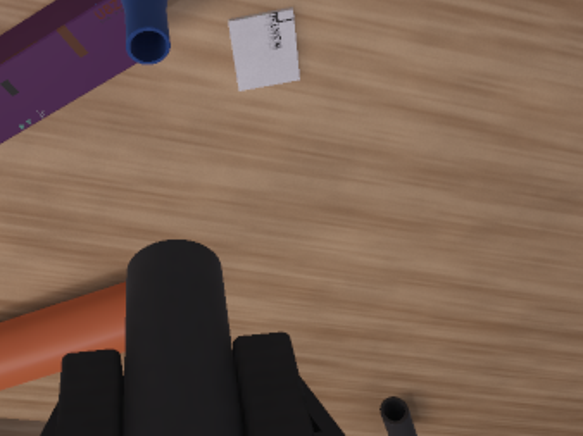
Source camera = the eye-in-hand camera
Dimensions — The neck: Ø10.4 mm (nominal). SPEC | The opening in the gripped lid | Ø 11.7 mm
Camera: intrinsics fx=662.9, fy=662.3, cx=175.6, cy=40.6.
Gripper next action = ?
Shift the gripped lid 1.4 mm to the left and 10.0 mm toward the viewer. Then guide it straight on.
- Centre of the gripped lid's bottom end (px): [174, 271]
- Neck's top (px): [148, 46]
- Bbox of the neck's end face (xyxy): [125, 27, 170, 65]
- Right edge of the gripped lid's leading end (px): [221, 267]
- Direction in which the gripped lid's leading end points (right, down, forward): [-0.05, -0.51, 0.86]
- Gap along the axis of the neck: 56.0 mm
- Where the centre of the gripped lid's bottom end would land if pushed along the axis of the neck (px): [157, 81]
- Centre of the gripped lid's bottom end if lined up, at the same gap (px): [161, 229]
